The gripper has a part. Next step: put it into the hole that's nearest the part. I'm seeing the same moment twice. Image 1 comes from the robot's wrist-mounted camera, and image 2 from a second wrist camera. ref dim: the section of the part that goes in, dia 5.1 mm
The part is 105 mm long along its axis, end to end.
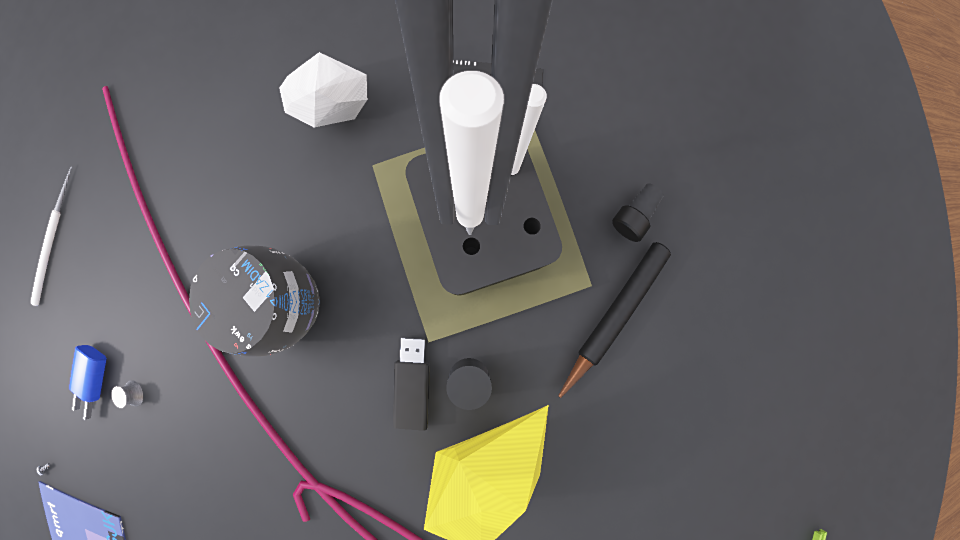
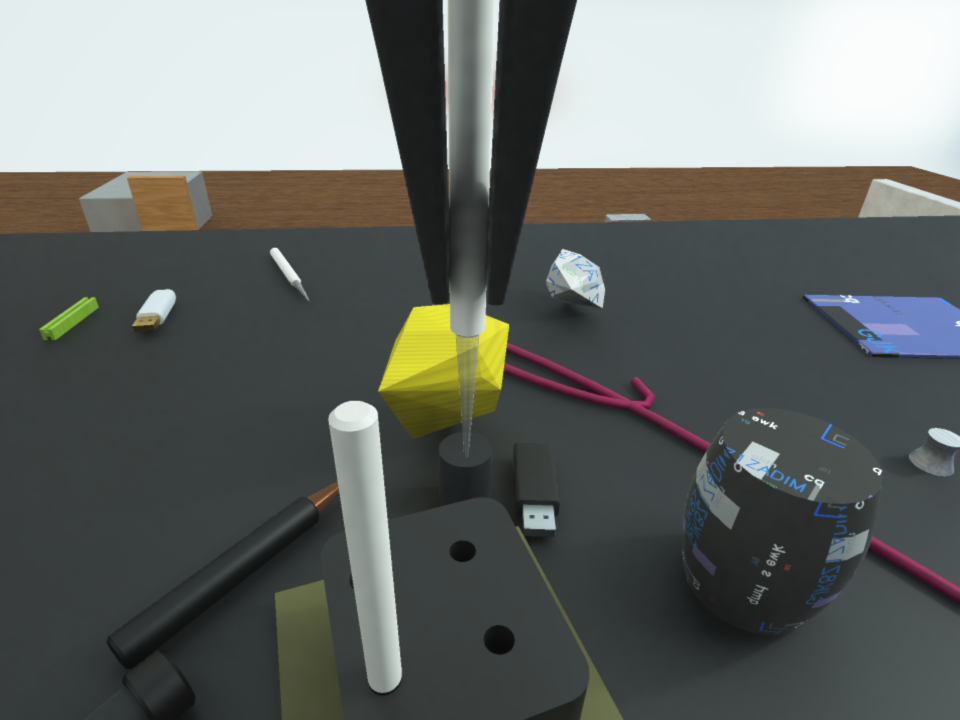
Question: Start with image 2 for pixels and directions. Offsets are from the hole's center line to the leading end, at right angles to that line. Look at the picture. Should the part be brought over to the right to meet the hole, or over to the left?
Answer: left
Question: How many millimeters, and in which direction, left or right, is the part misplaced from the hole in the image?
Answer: 0.7 mm, right
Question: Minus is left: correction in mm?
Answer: -0.7 mm
